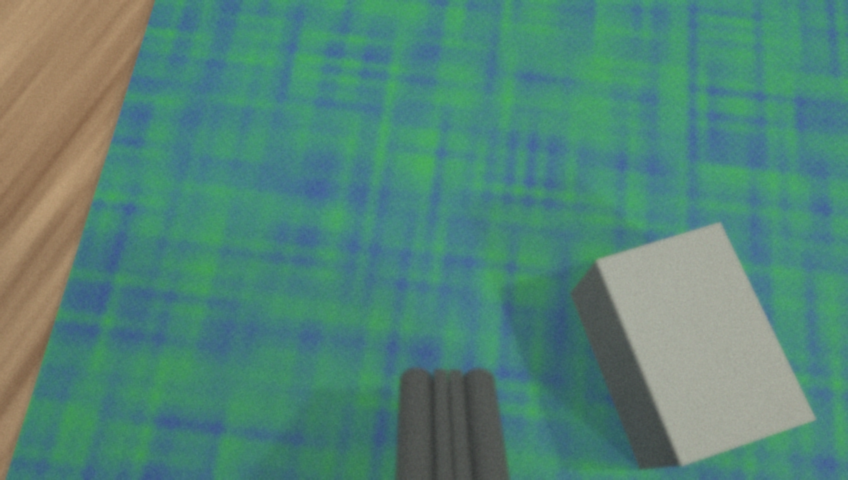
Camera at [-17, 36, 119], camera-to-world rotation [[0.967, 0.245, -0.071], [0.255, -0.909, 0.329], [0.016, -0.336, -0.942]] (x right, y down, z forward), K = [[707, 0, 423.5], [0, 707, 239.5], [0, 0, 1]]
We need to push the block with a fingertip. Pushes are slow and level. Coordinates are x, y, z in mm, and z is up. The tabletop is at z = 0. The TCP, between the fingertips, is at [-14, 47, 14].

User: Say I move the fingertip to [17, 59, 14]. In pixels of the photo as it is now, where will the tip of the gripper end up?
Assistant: [671, 394]

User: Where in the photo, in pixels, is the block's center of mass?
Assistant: [679, 349]

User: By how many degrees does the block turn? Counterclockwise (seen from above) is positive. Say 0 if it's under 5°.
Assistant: 25
